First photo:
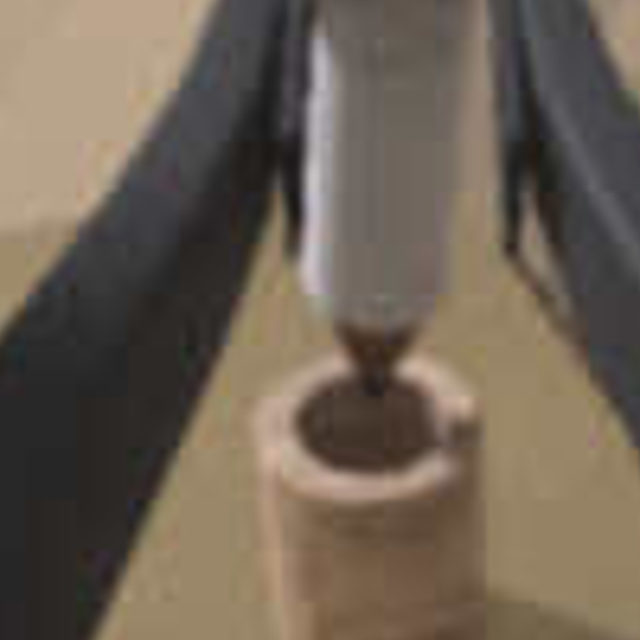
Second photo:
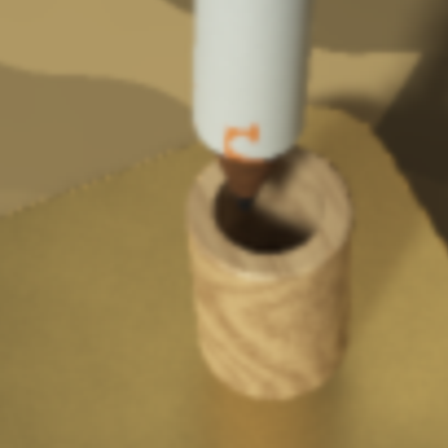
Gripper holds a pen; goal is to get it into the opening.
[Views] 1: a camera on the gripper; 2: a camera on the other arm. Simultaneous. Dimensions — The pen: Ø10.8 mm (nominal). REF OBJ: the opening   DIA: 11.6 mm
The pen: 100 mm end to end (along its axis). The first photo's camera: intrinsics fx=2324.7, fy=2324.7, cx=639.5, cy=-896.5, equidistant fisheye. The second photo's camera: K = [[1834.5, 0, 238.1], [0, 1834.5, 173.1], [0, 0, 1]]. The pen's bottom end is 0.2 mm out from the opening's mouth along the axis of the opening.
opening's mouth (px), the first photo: [370, 422]
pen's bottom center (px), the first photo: [372, 398]
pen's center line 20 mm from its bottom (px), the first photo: [382, 220]
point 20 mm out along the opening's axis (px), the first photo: [359, 231]
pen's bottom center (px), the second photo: [244, 206]
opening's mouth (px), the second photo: [269, 207]
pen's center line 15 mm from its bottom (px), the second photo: [249, 109]
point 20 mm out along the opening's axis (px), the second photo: [264, 87]
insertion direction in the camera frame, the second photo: [0.04, 0.57, 0.82]
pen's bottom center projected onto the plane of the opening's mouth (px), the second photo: [245, 207]
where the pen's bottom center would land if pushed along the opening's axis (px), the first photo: [372, 400]
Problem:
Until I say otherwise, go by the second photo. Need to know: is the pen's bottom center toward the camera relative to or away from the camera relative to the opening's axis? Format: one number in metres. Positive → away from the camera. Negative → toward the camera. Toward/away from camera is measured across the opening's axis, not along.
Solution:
0.0001
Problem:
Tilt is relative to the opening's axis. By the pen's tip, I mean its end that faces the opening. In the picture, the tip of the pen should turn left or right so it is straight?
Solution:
right
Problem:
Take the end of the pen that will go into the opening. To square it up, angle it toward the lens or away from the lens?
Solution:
Away from the lens
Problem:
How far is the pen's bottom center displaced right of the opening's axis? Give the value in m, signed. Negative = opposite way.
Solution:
-0.0025
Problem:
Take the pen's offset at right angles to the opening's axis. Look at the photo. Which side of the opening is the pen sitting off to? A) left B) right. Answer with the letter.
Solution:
A
